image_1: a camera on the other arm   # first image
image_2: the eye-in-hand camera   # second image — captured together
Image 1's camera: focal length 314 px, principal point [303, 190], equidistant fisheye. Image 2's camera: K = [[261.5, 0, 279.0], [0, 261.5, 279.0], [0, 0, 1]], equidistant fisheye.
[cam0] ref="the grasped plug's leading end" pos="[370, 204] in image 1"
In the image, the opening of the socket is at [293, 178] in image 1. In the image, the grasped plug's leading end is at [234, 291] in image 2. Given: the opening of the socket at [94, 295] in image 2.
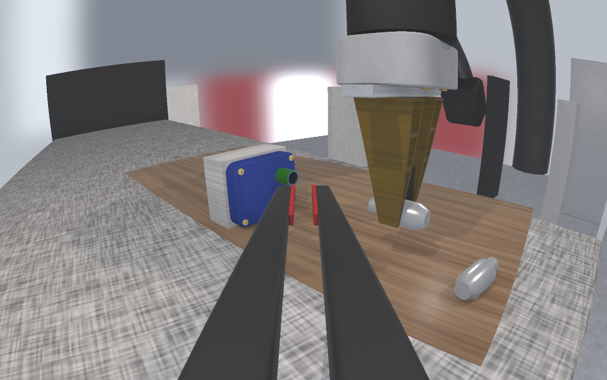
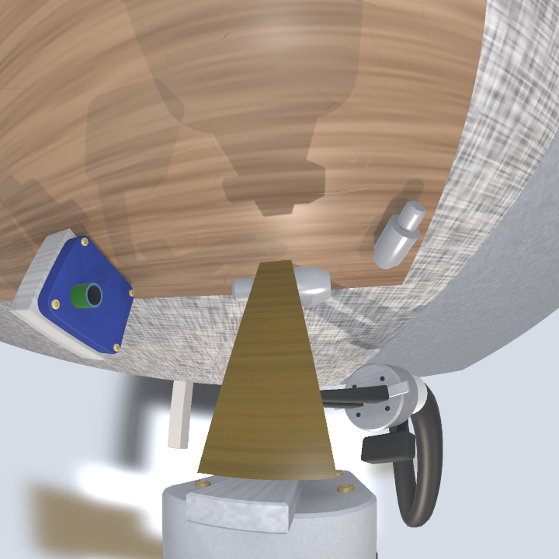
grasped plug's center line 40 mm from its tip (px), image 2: [322, 285]
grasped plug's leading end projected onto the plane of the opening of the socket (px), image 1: [286, 182]
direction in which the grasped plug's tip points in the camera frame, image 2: [-0.99, 0.06, 0.09]
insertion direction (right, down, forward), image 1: [-0.75, -0.20, 0.63]
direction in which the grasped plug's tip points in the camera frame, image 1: [-0.73, -0.20, 0.65]
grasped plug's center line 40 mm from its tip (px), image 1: [422, 218]
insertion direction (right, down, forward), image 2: [-0.99, 0.08, 0.11]
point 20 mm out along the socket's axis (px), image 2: [119, 293]
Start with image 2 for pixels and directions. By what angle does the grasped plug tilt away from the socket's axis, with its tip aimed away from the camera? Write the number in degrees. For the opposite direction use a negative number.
-1
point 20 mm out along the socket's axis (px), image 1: [310, 182]
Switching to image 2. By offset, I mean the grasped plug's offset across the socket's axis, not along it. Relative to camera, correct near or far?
Near
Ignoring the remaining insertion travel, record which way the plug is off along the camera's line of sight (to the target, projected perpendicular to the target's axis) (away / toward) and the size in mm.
Away, 8 mm
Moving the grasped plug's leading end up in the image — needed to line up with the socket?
yes
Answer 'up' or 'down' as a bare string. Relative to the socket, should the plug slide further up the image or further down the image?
up
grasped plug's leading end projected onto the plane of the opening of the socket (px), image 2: [104, 300]
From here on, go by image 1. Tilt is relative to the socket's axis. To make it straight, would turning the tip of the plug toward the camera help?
Yes
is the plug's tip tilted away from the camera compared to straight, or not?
yes
